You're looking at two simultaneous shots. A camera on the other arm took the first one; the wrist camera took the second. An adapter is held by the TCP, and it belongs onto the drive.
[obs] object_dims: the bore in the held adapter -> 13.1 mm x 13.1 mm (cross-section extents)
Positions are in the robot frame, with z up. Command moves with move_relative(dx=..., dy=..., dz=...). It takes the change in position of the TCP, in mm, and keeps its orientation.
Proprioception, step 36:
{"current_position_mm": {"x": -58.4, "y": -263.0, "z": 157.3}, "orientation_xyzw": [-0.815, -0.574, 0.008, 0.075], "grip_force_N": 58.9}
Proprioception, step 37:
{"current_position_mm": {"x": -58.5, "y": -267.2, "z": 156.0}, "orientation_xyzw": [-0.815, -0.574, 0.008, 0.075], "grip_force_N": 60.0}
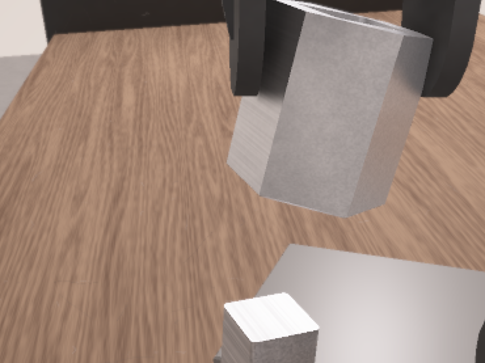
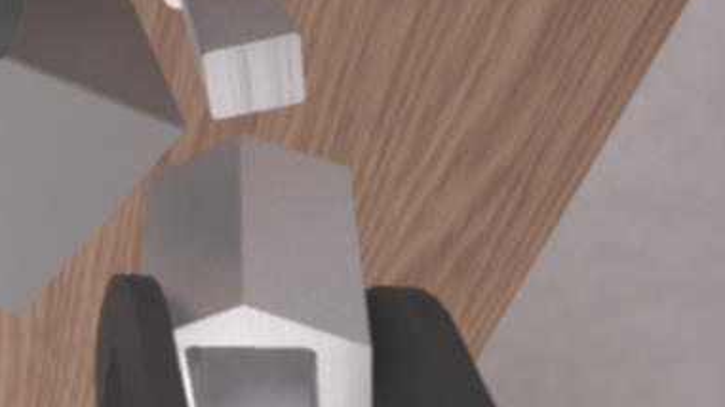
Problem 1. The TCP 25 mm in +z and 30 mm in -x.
move_relative(dx=-30.0, dy=0.0, dz=25.0)
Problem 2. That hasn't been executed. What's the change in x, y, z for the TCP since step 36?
{"x": -0.1, "y": -4.2, "z": -1.3}
